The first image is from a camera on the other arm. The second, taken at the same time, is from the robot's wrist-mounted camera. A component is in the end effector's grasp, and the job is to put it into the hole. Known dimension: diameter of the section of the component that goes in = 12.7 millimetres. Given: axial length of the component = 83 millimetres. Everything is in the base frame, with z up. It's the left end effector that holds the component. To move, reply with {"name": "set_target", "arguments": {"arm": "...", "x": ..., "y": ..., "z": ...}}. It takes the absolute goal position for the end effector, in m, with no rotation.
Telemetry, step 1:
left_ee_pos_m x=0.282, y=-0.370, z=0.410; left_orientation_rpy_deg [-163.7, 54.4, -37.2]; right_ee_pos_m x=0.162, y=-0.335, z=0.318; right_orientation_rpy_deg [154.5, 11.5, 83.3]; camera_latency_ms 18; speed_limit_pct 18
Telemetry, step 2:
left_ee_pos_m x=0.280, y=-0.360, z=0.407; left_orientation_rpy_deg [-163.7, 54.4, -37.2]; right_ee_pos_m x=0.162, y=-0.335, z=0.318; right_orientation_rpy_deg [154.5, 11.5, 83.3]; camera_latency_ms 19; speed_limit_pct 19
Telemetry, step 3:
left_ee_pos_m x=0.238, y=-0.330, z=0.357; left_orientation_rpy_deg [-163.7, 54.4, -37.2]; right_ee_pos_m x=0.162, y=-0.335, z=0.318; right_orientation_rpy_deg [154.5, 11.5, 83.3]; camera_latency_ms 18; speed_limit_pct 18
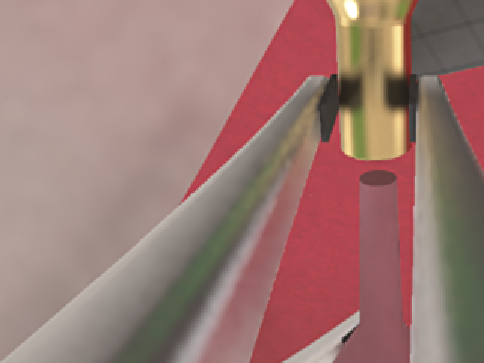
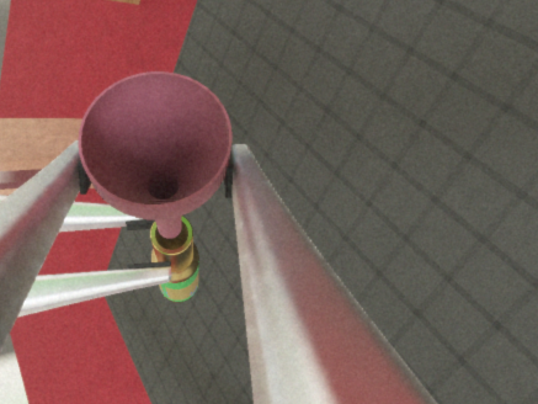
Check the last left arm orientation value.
[-163.7, 54.4, -37.2]

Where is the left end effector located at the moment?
x=0.238, y=-0.330, z=0.357

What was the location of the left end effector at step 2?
x=0.280, y=-0.360, z=0.407
